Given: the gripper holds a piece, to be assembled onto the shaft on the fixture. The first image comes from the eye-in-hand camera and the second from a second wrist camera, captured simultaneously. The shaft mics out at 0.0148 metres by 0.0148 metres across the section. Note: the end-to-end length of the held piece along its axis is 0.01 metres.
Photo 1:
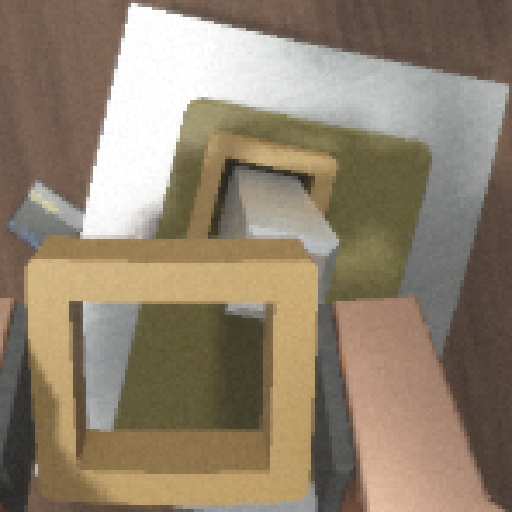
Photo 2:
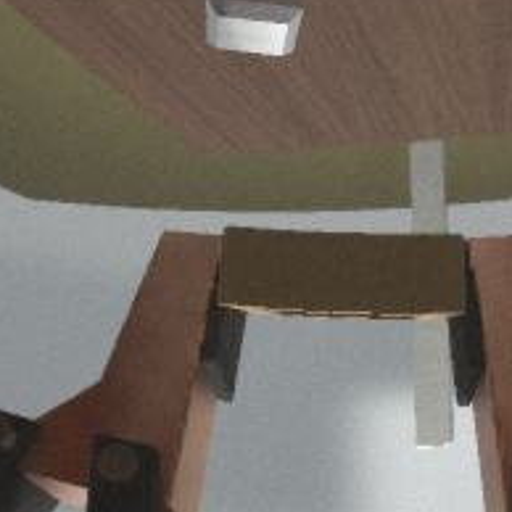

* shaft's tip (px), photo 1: [284, 282]
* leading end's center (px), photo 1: [173, 356]
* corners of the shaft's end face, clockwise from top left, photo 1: [258, 243], [327, 255], [310, 319], [242, 307]
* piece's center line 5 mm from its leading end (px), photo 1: [173, 374]
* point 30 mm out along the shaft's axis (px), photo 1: [310, 358]
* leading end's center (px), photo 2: [346, 249]
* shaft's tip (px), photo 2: [250, 37]
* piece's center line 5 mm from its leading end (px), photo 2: [345, 284]
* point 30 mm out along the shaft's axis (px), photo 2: [233, 225]
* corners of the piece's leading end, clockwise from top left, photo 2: [221, 224], [465, 232], [438, 262], [261, 256]
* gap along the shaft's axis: 32.5 mm
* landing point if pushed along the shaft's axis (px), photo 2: [349, 42]
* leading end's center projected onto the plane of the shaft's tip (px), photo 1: [181, 272]

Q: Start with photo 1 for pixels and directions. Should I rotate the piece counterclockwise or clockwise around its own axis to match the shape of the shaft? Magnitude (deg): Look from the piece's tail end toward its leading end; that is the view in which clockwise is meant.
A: clockwise, 12°

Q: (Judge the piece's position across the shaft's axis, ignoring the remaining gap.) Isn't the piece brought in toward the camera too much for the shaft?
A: Yes

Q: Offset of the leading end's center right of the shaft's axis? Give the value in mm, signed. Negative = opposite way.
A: -15.3
